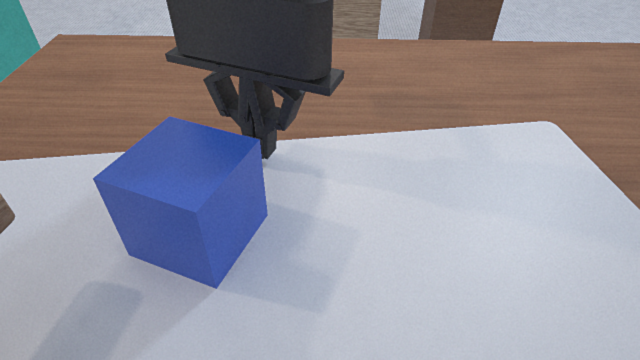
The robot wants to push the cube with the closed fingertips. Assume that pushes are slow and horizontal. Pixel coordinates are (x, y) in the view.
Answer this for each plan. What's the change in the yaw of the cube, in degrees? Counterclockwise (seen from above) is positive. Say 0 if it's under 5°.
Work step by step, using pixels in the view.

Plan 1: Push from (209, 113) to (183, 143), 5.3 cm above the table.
Center of mass: (192, 199)
Looking along the push, its line passes 1.2 cm right of the center of mass.
Pushing on the right turns it counterclockwise.
Answer: 8
